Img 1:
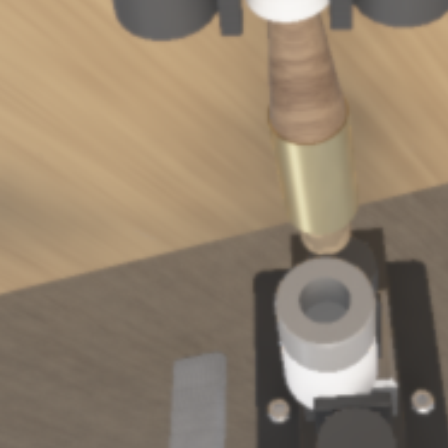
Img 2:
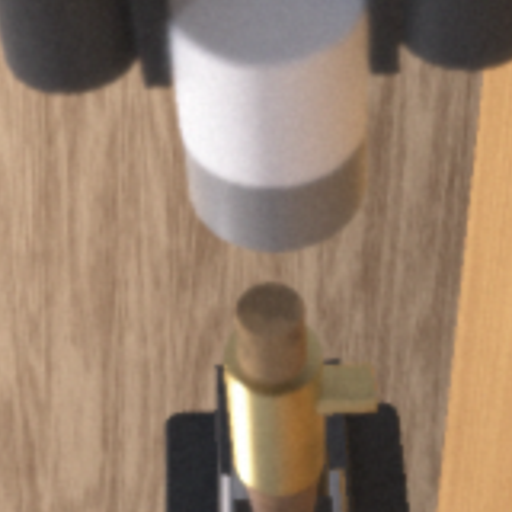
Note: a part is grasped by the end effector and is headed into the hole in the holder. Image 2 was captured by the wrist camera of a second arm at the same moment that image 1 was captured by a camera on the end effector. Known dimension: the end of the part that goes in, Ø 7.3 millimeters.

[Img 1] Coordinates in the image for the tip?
(325,233)

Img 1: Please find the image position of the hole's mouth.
(324,299)

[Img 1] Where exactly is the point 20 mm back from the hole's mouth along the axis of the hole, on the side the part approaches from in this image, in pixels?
(318,231)

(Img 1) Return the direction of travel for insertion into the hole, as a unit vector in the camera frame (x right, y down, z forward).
[0.08, 0.68, 0.73]

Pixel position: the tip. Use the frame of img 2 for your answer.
(269,309)

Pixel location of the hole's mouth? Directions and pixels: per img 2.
(277,183)

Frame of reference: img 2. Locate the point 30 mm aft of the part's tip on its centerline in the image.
(280,462)

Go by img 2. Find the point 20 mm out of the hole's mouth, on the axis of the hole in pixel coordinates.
(284,308)

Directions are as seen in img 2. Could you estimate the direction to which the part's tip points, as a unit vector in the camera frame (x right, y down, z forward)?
[-0.07, -0.71, -0.70]

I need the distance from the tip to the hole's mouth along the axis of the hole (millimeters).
21.6 mm

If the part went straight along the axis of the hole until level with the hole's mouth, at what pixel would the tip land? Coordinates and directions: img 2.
(260,175)

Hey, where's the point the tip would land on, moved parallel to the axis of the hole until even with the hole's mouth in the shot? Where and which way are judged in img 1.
(332,308)

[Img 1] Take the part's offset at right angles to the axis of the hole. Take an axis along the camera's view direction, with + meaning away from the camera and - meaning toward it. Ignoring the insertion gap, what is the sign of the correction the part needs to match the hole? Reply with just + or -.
+

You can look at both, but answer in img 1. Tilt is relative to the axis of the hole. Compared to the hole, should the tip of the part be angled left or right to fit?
Left.
